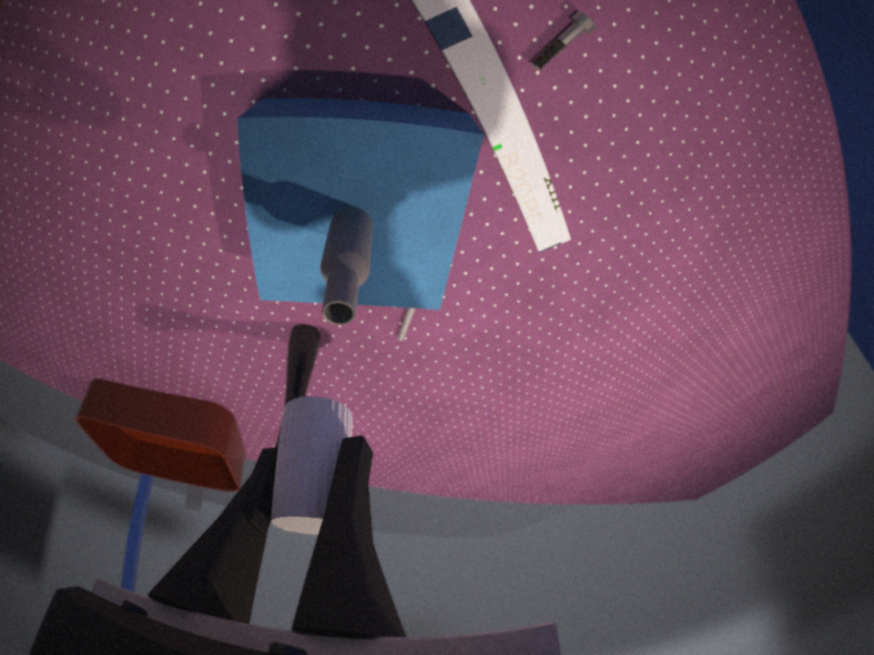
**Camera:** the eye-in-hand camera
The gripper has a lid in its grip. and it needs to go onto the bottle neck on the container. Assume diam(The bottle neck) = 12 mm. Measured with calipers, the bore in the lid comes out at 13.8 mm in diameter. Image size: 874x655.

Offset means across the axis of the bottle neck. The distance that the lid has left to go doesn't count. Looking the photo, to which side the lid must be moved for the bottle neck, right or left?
Right
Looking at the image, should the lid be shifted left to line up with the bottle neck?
No
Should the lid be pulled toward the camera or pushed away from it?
pushed
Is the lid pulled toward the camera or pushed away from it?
pulled
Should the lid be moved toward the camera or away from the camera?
away from the camera
